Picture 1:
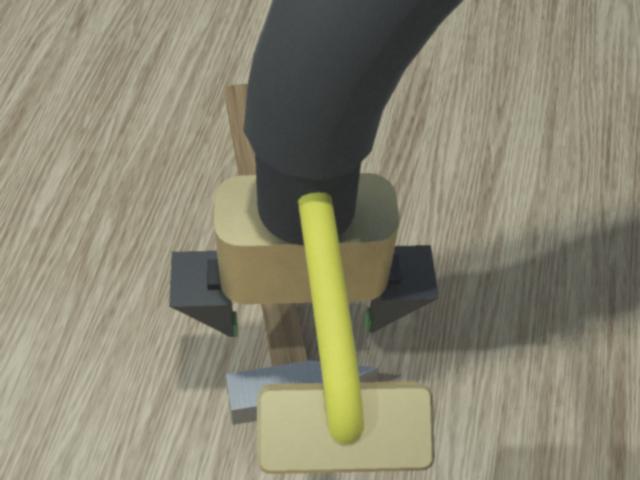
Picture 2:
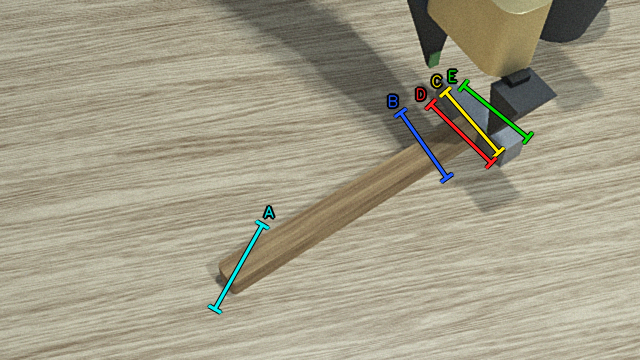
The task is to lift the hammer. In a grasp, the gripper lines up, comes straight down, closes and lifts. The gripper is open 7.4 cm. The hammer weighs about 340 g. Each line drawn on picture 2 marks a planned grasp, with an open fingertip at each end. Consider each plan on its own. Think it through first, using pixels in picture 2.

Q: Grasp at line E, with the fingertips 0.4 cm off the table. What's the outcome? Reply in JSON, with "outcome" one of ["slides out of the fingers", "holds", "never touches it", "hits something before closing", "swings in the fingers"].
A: Open fingertips: (463, 85) and (527, 137)
Way in: clear.
Between the pads: nothing. They close 0.9 cm to the side of it.
Answer: {"outcome": "never touches it"}

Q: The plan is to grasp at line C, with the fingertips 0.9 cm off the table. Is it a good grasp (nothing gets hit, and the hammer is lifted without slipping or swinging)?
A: Open fingertips: (445, 92) and (498, 152)
Way in: a finger hits the hammer at (508, 141).
Answer: No.
